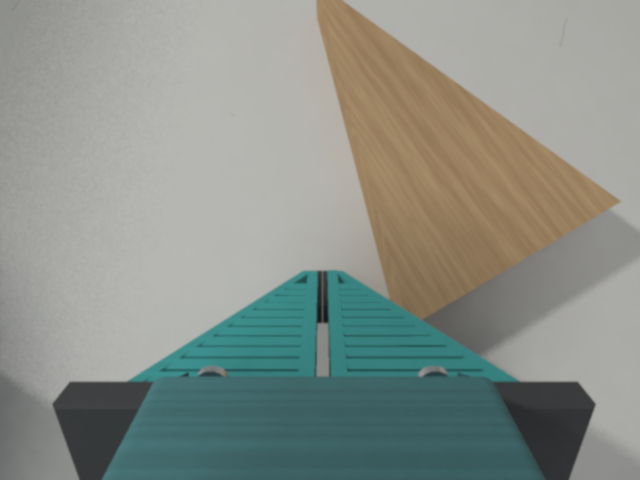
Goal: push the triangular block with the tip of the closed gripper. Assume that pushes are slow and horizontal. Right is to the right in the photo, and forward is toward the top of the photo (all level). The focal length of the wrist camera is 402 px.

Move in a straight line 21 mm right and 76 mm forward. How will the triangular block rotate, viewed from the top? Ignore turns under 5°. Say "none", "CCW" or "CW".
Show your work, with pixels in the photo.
The push goes from (322, 278) to (380, 69).
In the photo, it goes mostly up.
The center of mass is at (434, 165).
The push's line passes left of the center of mass.
Pushing up, left of the center of mass, turns it clockwise.
Answer: CW

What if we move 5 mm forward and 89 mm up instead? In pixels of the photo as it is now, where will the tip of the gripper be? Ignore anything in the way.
(322, 45)

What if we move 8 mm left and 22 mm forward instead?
(297, 210)

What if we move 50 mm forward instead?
(322, 134)

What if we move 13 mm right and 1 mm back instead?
(366, 280)
